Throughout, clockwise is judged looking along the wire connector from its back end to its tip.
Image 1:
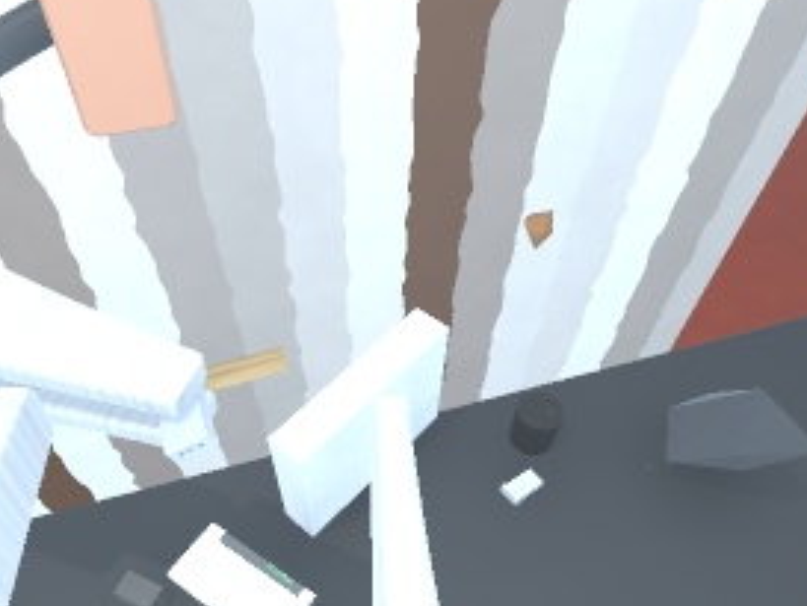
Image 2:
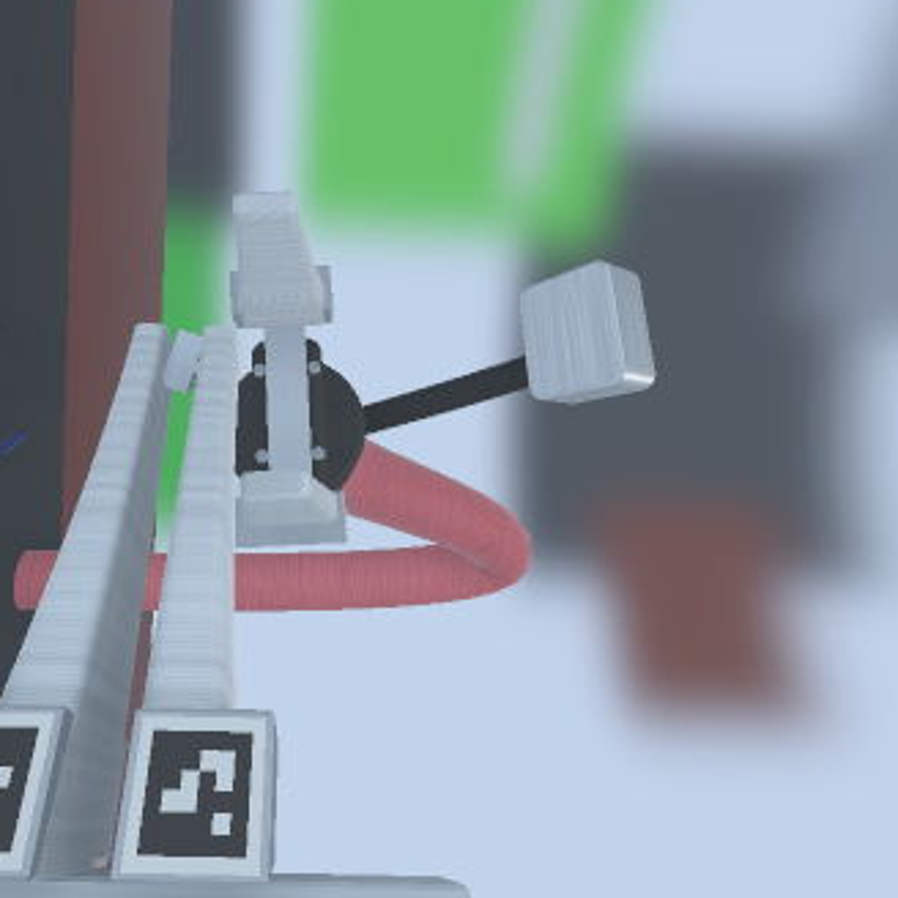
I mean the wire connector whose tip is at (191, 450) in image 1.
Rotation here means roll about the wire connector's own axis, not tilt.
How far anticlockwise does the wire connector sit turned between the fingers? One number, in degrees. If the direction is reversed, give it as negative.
-18.3
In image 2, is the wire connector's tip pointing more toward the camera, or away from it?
away
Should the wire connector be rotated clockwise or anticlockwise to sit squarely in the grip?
anticlockwise
